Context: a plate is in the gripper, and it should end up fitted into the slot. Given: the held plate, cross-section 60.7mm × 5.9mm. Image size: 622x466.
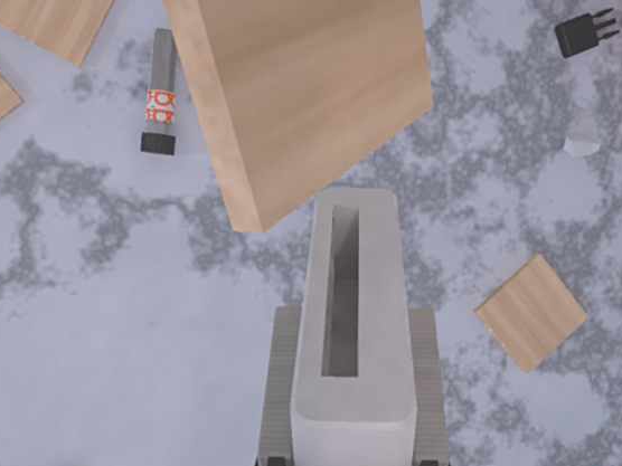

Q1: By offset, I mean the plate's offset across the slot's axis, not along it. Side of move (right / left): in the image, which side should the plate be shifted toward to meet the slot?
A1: Left
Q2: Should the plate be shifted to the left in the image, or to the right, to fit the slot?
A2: It should be shifted to the left.
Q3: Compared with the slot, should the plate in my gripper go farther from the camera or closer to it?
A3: It should go farther from the camera.
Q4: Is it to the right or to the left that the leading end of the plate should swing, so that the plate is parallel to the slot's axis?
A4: left
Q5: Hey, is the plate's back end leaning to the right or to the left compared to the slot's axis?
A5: left
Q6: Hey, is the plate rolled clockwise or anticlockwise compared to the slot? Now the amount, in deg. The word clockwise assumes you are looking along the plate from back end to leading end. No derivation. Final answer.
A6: clockwise, 29.3 deg
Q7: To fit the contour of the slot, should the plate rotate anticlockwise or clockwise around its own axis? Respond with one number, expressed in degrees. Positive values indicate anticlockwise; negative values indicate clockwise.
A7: +29.3
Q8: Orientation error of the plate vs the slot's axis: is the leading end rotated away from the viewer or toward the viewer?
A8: toward
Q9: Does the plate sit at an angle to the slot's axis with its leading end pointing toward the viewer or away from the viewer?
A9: toward
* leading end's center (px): [351, 158]
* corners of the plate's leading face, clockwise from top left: [233, 231], [409, 108], [433, 107], [263, 234]
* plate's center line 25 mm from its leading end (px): [322, 14]
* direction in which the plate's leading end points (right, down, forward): [0.20, 0.87, 0.46]
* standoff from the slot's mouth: 29.9 mm
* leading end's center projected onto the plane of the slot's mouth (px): [350, 288]
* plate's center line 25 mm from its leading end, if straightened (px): [352, 14]
